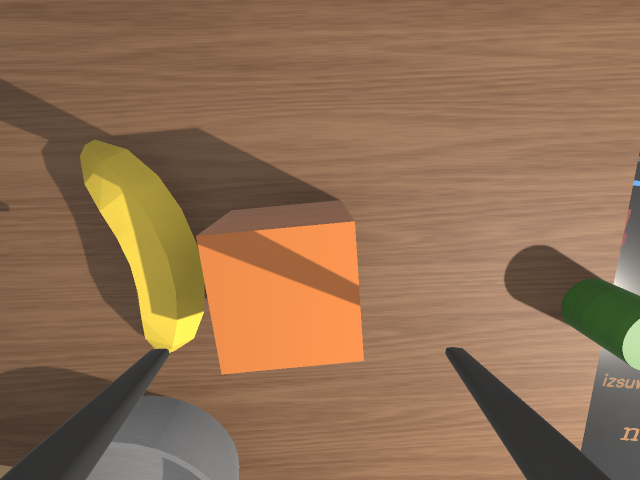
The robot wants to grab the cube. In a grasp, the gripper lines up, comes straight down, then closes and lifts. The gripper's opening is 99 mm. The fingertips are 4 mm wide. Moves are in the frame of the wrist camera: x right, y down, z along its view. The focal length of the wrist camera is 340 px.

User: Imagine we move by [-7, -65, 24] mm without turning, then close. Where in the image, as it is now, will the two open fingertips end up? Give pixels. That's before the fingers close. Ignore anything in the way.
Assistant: [178, 182] and [408, 184]

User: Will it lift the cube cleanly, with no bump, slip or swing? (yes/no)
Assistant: no

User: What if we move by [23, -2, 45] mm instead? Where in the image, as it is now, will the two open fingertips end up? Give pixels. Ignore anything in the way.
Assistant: [257, 318] and [458, 317]

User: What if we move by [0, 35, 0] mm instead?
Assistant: [169, 451] and [445, 447]
